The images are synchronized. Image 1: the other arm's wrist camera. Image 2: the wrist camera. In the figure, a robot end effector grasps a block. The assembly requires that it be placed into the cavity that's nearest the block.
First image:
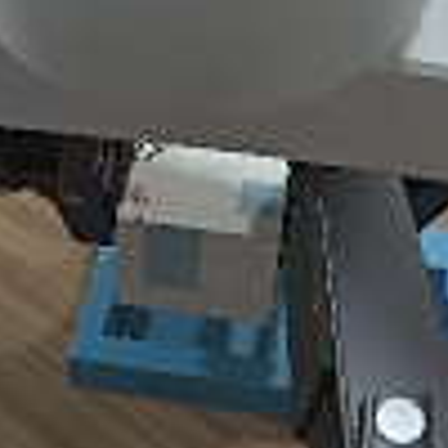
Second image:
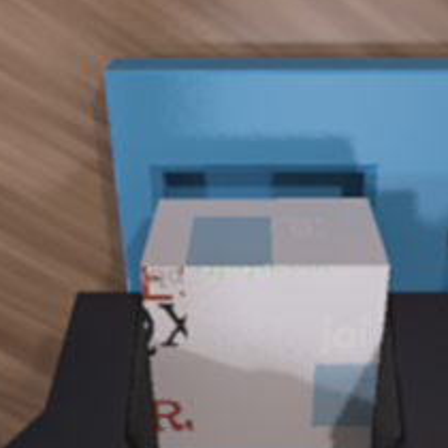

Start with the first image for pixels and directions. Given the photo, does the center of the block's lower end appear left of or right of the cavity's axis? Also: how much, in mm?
0 mm
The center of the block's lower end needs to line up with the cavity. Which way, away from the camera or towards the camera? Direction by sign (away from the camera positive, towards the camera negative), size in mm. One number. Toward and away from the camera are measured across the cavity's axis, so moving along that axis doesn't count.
0
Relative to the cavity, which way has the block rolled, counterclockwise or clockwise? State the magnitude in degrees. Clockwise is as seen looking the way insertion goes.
0°
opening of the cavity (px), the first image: (199, 288)
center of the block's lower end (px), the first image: (201, 262)
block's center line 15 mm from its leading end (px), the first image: (205, 213)
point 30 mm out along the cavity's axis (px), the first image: (207, 188)
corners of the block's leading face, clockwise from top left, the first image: (141, 207), (280, 225), (268, 325), (114, 303)
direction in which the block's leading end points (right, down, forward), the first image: [-0.02, 0.73, 0.68]
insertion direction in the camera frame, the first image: [-0.02, 0.74, 0.68]
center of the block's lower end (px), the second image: (263, 290)
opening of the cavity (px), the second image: (263, 268)
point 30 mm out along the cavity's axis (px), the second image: (264, 355)
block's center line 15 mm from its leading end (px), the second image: (264, 334)
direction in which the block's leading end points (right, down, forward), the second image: [-0.01, -0.56, 0.83]
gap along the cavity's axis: 8 mm
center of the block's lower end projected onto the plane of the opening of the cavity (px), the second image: (263, 269)
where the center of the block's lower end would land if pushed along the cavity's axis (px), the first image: (199, 288)
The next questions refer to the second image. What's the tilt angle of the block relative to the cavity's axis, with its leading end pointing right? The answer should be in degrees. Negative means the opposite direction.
0
